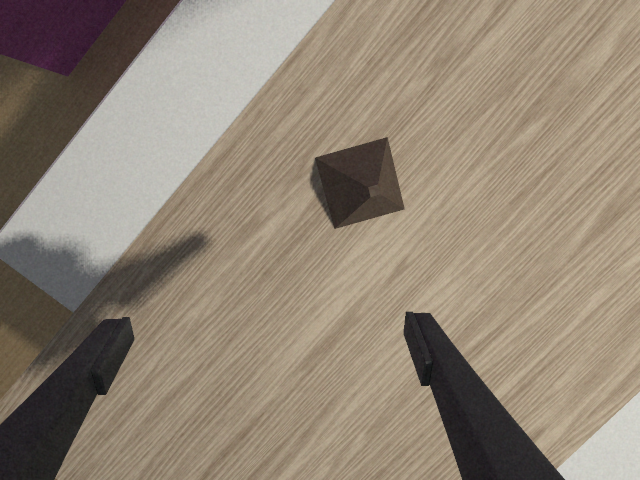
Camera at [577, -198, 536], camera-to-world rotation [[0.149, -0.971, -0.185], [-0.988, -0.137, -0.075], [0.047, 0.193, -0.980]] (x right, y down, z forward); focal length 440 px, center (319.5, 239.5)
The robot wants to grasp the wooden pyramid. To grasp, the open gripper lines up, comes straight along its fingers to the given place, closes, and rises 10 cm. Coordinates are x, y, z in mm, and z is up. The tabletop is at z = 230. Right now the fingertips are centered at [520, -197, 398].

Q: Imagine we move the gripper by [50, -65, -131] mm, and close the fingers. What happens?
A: It's held firmly, and lifts cleanly.

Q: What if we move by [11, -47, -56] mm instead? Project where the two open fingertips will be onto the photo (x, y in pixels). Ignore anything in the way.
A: [286, 270] and [479, 267]

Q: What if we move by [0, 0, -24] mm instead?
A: [156, 303] and [389, 298]

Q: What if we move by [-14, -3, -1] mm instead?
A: [140, 367] and [404, 361]
